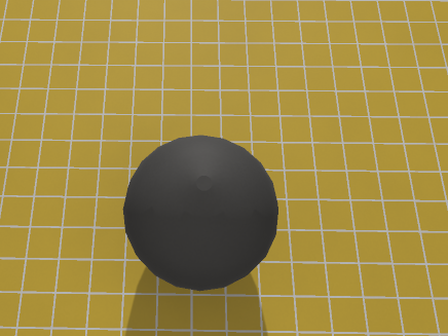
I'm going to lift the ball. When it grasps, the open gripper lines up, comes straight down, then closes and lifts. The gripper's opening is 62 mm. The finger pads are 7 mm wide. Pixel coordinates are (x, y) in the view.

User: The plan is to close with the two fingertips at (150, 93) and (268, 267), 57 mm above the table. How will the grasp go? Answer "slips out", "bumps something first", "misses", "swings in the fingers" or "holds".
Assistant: misses
